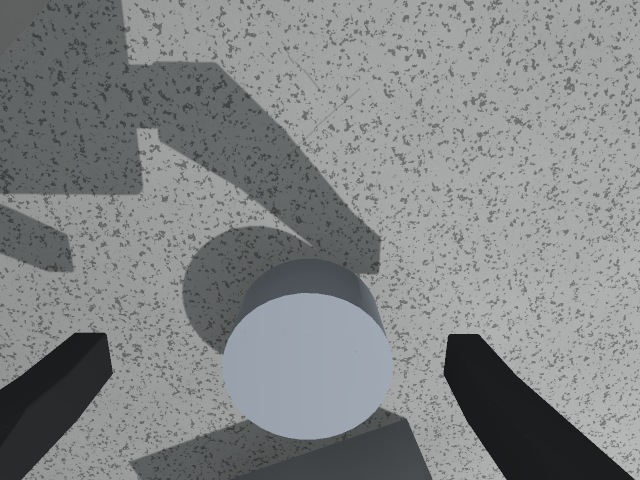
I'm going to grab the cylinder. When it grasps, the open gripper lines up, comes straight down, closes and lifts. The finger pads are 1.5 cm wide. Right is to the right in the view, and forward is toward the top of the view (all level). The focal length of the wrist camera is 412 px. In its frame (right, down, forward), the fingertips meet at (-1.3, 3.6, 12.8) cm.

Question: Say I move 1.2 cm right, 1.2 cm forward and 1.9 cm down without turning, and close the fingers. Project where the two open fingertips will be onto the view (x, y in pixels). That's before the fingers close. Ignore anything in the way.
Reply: (165, 291) and (464, 292)

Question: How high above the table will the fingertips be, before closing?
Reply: 2.4 cm

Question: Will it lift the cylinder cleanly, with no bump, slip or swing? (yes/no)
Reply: no

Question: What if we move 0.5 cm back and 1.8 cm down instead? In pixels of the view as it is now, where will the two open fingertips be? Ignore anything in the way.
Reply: (136, 338) and (428, 339)
